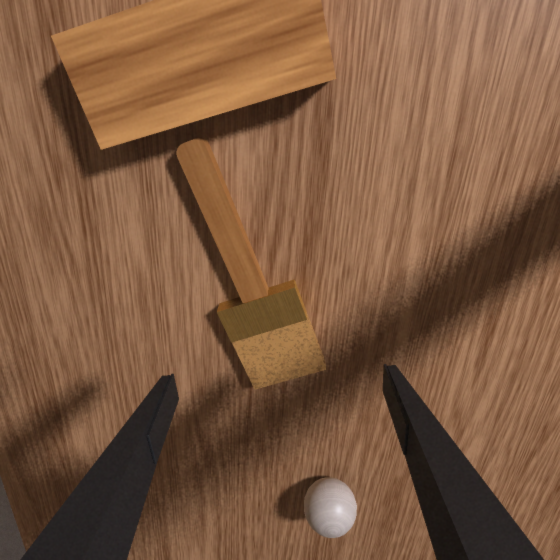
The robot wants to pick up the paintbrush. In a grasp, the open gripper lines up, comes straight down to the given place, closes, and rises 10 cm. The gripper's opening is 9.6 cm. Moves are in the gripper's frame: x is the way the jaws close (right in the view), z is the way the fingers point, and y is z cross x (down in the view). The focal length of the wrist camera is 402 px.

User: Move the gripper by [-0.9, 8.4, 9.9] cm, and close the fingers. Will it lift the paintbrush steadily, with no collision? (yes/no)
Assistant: no

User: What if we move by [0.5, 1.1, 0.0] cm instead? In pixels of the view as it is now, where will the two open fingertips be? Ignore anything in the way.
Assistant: [190, 403] and [392, 395]

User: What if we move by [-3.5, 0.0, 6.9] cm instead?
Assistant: [147, 316] and [300, 308]

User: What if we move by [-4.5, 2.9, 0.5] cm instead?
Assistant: [101, 428] and [288, 420]

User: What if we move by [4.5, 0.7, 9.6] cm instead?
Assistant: [277, 299] and [417, 292]

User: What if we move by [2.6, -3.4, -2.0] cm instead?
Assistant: [214, 345] and [466, 333]

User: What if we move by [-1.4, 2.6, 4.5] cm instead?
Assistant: [179, 373] and [340, 365]

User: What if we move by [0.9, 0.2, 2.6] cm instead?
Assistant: [205, 356] and [388, 348]

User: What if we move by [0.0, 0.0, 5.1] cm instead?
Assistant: [197, 329] and [363, 321]
